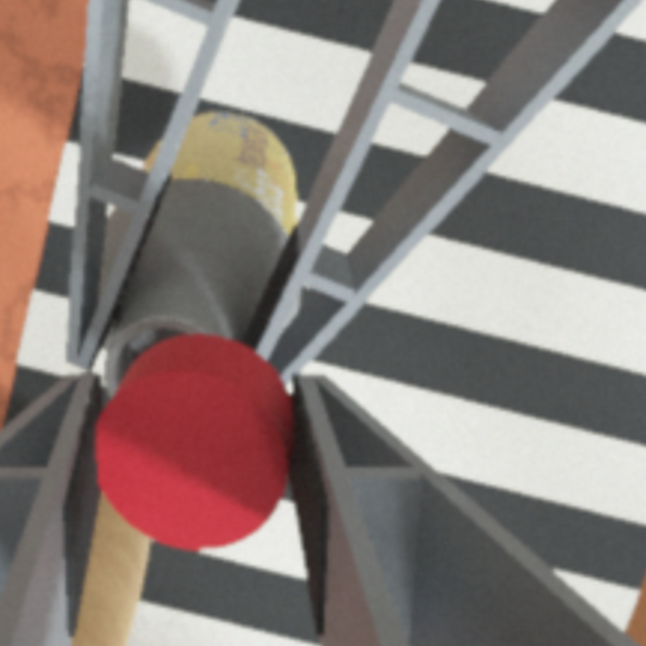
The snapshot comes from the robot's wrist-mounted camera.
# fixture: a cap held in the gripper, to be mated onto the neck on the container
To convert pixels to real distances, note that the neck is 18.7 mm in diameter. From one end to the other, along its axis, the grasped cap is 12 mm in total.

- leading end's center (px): [205, 417]
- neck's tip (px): [166, 376]
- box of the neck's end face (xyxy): [103, 317, 229, 433]
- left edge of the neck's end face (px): [104, 362]
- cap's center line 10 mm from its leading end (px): [191, 455]
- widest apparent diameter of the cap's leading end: 181 px
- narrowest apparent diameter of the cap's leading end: 159 px
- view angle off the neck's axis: 26°
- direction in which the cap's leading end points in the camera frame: [0.18, -0.26, 0.95]
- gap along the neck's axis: 11.3 mm
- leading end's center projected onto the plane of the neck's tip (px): [211, 380]
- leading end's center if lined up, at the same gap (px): [155, 412]

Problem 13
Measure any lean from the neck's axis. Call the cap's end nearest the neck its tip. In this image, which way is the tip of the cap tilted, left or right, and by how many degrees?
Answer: Right, 6 degrees
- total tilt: 6°
